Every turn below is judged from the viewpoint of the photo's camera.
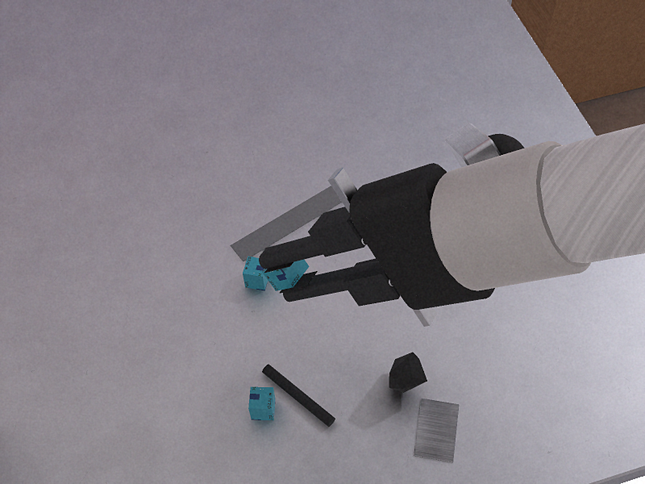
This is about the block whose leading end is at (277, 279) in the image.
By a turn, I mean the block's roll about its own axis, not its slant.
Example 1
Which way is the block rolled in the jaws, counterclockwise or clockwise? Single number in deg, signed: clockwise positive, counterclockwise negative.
0
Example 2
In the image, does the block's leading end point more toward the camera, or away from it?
Toward
